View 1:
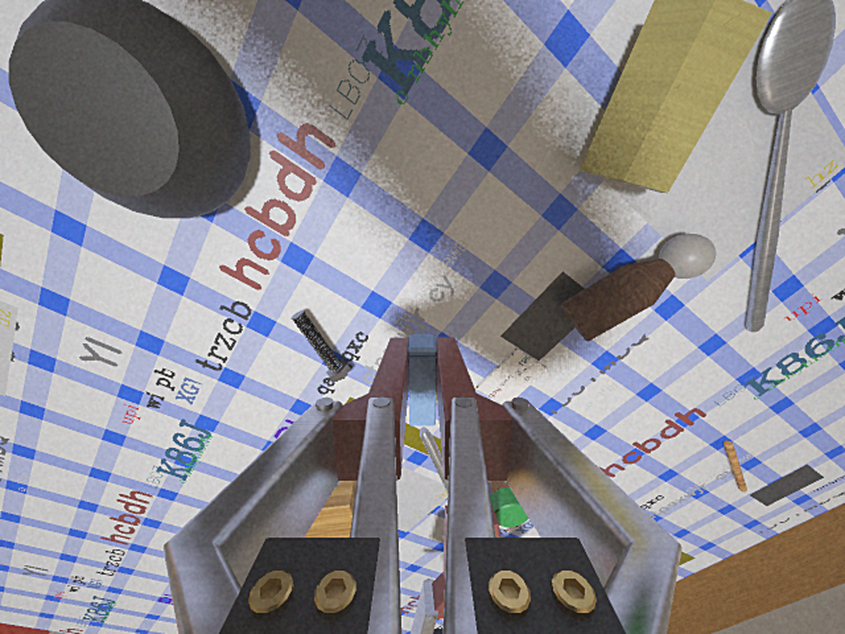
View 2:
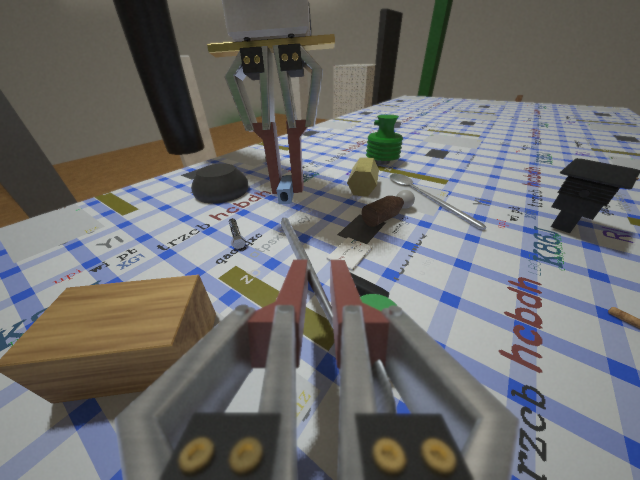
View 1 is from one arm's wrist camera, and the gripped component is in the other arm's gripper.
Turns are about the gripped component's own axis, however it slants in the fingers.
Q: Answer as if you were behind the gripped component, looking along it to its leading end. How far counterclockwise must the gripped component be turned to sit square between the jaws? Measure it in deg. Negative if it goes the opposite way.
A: 18.3

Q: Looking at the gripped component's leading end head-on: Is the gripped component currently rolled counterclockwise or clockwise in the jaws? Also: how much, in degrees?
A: counterclockwise, 18.3 deg

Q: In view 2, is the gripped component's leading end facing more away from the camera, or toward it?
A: away
